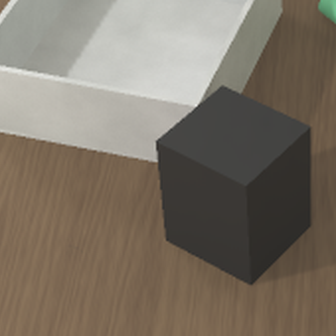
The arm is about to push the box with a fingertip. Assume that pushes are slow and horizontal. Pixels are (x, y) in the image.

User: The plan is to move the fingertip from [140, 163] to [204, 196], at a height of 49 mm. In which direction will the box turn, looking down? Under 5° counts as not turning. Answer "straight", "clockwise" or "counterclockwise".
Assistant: counterclockwise
